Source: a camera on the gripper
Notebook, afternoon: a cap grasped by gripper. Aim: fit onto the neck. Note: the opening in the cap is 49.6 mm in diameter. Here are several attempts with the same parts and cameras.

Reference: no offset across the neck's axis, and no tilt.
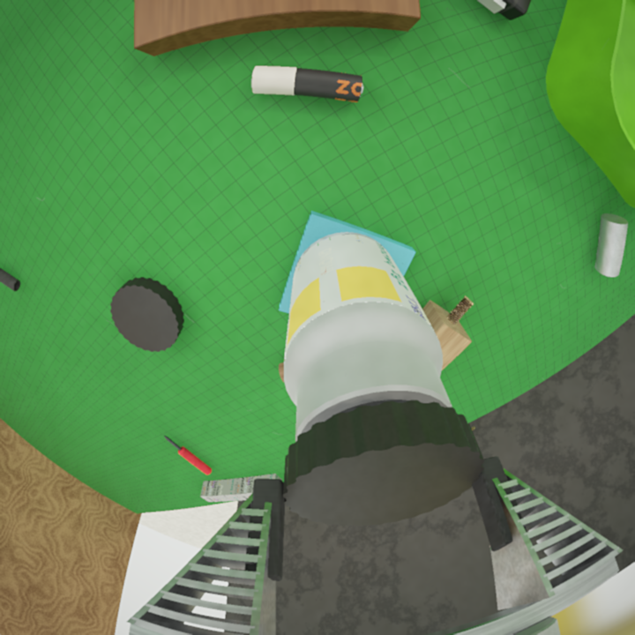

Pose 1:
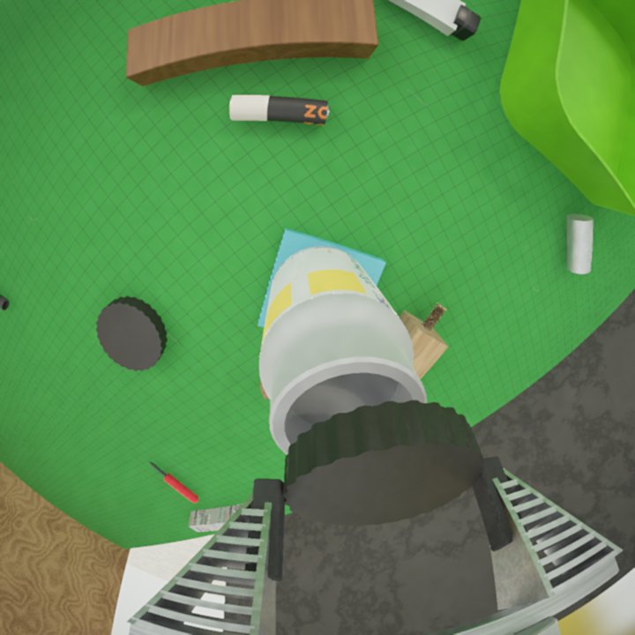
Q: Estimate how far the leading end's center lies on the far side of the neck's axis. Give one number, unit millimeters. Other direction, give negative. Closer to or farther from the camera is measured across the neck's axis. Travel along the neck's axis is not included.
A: 5.7
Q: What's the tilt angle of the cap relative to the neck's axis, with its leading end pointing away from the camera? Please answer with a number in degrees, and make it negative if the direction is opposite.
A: -6.1
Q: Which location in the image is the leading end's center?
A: (380, 460)
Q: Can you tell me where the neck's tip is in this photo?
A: (351, 425)
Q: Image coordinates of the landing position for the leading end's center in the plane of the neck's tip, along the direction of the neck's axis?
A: (372, 432)

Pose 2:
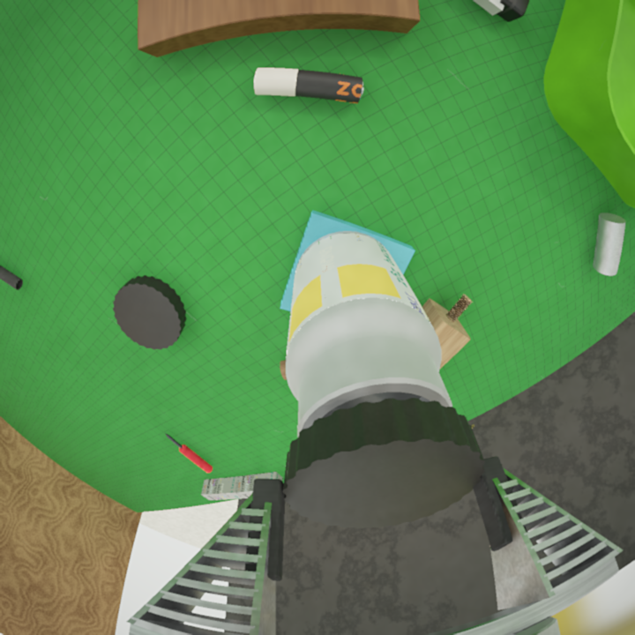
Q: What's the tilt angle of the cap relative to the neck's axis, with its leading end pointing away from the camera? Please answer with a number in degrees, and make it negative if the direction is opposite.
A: 2.7
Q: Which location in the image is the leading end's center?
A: (381, 460)
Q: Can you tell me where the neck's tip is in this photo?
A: (377, 435)
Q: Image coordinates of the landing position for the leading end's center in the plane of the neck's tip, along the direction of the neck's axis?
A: (377, 435)

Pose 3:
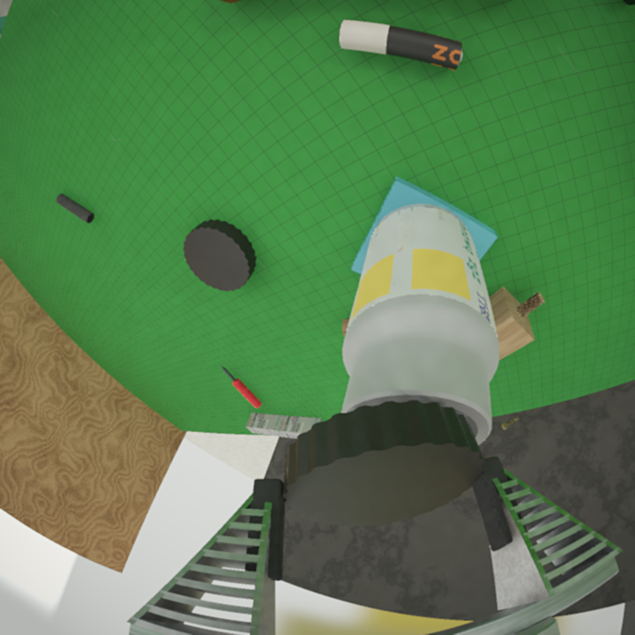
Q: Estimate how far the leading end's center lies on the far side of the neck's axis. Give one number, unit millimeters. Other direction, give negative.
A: -4.1
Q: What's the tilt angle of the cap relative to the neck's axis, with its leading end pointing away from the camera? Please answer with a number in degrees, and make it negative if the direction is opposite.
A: 9.3
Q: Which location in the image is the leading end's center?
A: (380, 460)
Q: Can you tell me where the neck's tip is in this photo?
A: (414, 433)
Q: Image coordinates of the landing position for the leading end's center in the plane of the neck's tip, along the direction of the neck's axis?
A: (386, 425)

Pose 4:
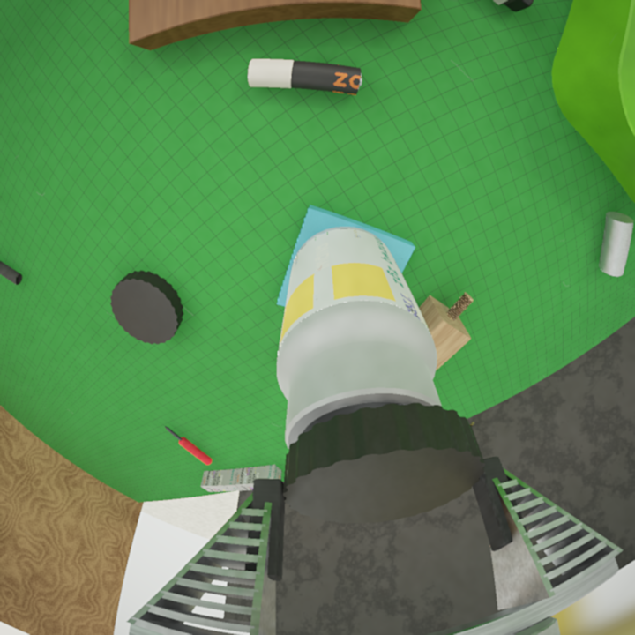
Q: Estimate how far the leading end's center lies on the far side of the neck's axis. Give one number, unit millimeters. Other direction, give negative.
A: -0.2
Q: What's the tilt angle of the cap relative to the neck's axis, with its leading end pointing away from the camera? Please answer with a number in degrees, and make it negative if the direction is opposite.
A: 0.0
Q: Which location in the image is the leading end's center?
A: (381, 459)
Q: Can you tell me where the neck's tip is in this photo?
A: (366, 442)
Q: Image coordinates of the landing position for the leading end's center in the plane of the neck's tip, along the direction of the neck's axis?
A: (378, 440)

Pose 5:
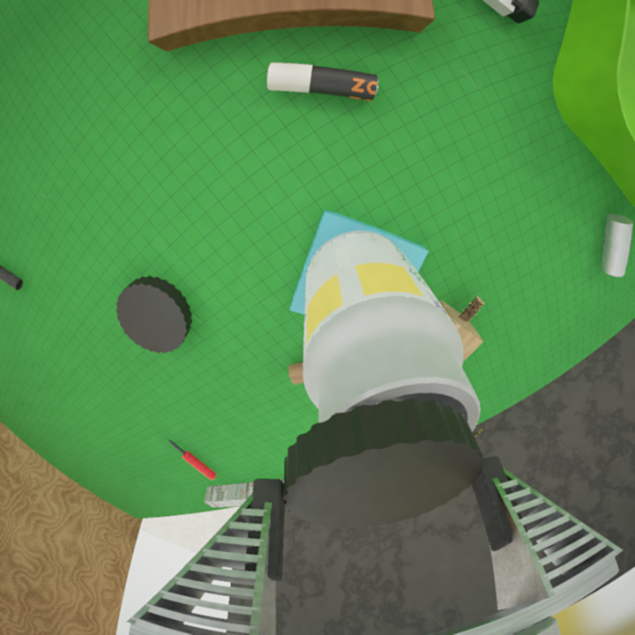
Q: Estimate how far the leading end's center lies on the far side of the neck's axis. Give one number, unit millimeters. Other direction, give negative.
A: 1.4
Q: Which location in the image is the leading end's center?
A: (379, 460)
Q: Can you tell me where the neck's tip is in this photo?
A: (403, 439)
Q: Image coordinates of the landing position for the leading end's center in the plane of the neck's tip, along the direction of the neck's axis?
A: (377, 448)

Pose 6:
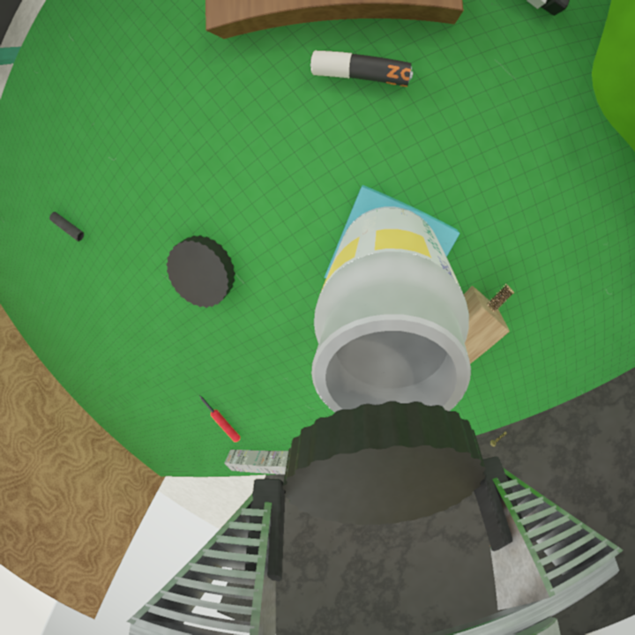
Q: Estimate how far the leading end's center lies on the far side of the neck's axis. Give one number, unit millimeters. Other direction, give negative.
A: 12.2
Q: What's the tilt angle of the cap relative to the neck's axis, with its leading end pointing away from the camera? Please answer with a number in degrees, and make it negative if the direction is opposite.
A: -1.2
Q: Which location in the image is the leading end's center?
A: (382, 460)
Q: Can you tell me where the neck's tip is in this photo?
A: (390, 384)
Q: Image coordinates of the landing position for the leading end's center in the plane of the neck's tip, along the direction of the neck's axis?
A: (386, 410)

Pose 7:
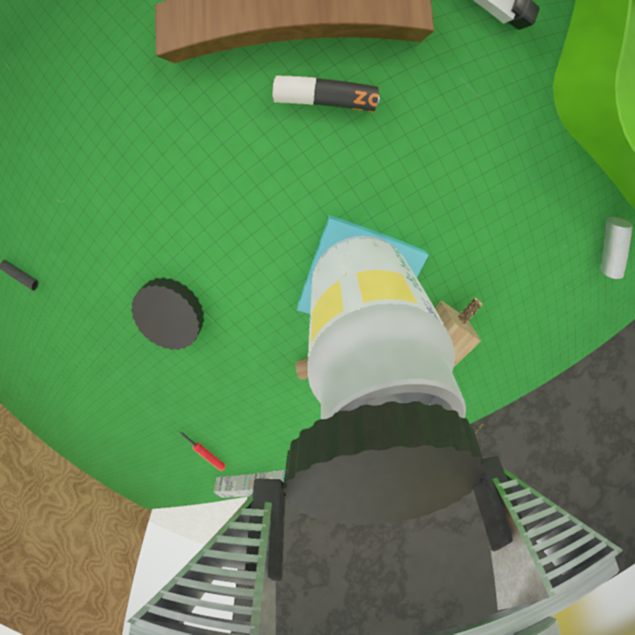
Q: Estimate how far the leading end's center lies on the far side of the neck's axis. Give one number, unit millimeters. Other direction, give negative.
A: -6.2
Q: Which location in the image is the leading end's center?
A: (382, 460)
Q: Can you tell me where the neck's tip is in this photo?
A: (395, 432)
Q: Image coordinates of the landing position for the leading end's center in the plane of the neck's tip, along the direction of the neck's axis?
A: (377, 425)
